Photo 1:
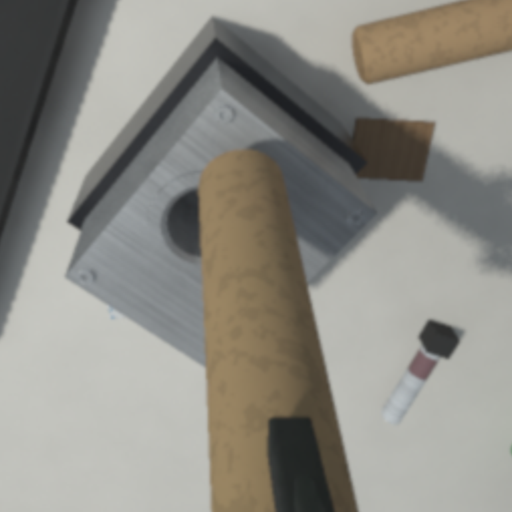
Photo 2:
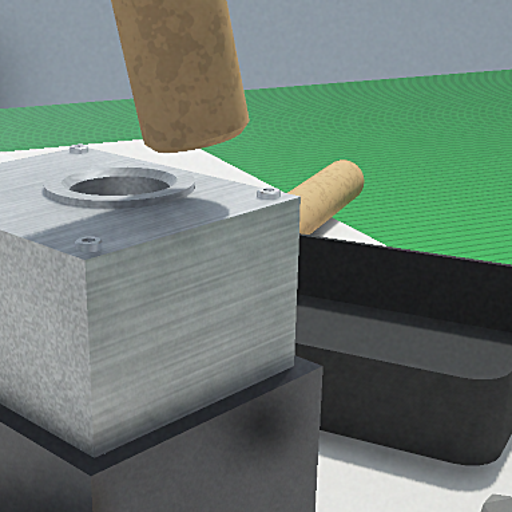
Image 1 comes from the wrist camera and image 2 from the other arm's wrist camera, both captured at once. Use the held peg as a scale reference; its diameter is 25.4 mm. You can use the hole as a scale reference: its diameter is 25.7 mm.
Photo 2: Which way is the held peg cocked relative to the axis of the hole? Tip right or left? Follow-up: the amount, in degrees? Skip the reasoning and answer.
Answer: Right, 12°

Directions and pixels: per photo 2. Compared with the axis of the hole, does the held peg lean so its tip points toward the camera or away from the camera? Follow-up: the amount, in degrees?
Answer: Toward, 1°

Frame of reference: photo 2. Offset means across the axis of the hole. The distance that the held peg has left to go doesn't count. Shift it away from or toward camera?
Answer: Away

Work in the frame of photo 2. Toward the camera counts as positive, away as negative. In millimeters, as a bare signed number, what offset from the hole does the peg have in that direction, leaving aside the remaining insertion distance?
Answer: 14
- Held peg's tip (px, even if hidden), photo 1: [240, 181]
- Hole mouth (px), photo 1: [205, 226]
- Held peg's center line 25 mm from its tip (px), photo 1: [247, 233]
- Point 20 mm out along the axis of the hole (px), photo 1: [206, 255]
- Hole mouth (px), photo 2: [119, 180]
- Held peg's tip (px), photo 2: [198, 139]
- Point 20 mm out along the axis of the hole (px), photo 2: [116, 100]
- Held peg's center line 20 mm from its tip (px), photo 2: [180, 54]
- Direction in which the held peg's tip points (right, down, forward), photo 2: [0.22, 0.91, 0.36]
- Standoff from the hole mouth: 13 mm
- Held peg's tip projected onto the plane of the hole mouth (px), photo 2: [198, 192]
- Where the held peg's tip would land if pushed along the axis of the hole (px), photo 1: [238, 166]
